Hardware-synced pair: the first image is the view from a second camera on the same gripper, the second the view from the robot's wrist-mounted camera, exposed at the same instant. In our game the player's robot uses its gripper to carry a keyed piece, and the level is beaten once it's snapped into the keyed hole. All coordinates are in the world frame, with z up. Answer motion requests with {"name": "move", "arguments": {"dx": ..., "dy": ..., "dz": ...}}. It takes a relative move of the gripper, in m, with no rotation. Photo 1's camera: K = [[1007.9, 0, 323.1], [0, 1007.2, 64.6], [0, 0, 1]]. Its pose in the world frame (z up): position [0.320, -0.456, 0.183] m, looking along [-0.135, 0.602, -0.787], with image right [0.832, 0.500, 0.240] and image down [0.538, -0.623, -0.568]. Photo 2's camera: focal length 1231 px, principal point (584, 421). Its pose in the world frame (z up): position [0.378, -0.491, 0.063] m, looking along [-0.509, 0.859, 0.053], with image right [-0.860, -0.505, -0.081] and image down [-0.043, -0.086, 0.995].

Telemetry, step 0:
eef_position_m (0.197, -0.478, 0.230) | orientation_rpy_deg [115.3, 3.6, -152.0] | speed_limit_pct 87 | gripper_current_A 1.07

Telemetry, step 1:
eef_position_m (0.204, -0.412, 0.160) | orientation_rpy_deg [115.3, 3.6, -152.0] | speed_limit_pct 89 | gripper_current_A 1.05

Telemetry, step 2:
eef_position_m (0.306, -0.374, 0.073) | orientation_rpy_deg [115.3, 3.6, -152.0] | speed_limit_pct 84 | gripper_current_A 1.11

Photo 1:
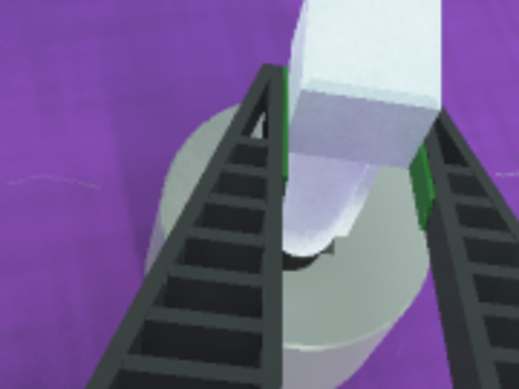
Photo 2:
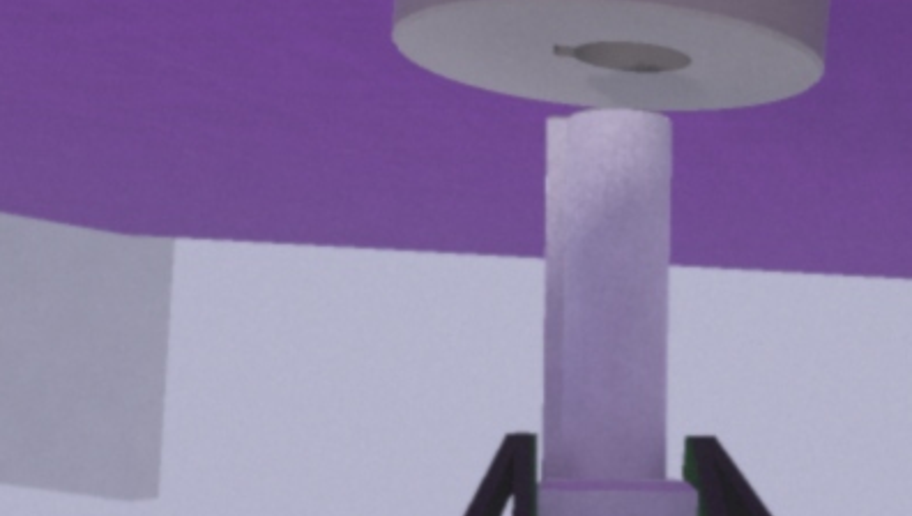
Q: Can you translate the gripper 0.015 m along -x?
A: {"name": "move", "arguments": {"dx": -0.015, "dy": 0.000, "dz": 0.000}}
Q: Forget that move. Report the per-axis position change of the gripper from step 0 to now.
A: (0.109, 0.104, -0.157)
